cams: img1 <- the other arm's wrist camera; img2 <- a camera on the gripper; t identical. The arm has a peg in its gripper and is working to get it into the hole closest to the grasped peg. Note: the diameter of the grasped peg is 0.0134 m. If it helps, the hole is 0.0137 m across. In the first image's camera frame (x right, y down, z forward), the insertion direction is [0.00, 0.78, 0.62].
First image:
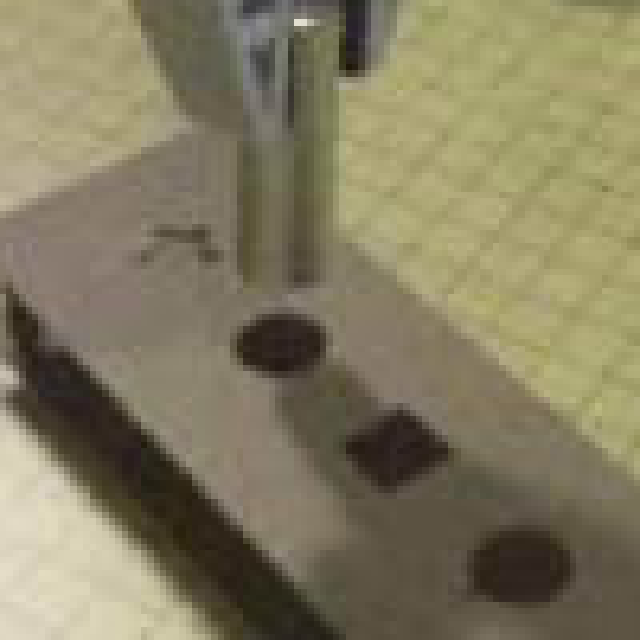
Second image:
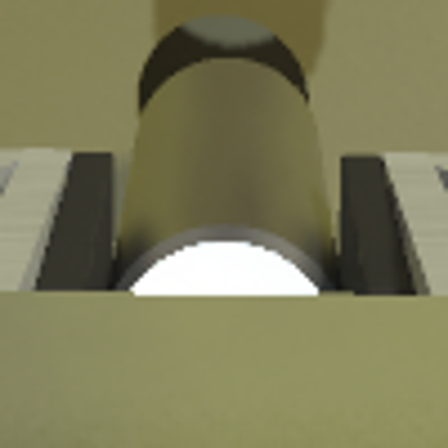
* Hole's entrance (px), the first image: (281, 343)
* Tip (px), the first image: (285, 266)
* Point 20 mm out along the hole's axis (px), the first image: (274, 236)
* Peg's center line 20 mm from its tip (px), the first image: (287, 145)
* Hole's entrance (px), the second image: (222, 101)
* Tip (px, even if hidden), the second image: (227, 148)
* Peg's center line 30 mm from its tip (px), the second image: (225, 279)
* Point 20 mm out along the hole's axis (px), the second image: (192, 169)
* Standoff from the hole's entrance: 13.4 mm
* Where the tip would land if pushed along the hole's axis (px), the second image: (244, 104)
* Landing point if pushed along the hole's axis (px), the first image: (289, 337)

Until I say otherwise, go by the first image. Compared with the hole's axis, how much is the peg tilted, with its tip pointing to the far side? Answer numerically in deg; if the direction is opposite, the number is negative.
-4.4

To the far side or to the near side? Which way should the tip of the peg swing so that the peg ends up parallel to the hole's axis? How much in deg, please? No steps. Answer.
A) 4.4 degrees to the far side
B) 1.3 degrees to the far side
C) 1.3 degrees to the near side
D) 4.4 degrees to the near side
A

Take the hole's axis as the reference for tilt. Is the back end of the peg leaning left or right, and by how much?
Right, 3.4°

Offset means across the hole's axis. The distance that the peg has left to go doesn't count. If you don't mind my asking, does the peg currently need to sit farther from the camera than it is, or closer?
closer

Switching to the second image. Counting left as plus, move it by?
1.8 mm

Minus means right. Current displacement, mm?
-1.8 mm
